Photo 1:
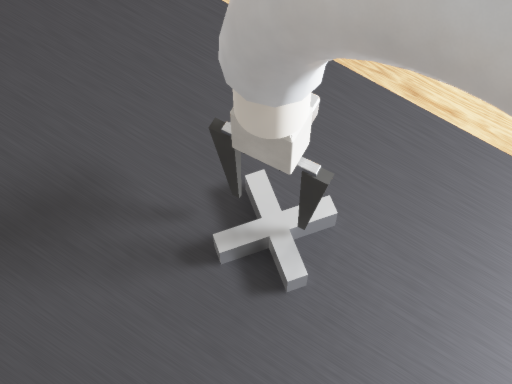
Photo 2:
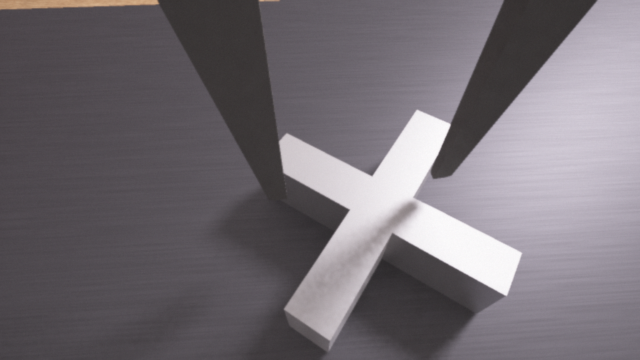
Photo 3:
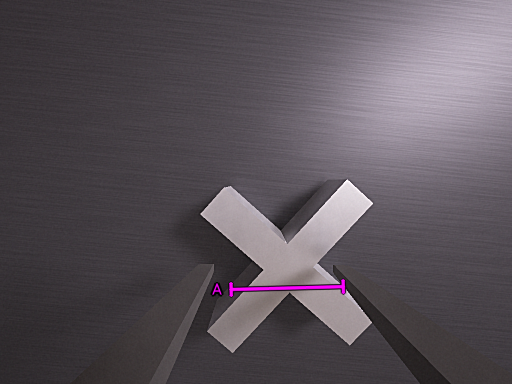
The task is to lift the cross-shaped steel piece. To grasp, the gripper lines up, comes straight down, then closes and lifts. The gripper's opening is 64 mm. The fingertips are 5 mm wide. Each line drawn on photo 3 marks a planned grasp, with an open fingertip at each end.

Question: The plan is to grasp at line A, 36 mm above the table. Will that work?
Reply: No
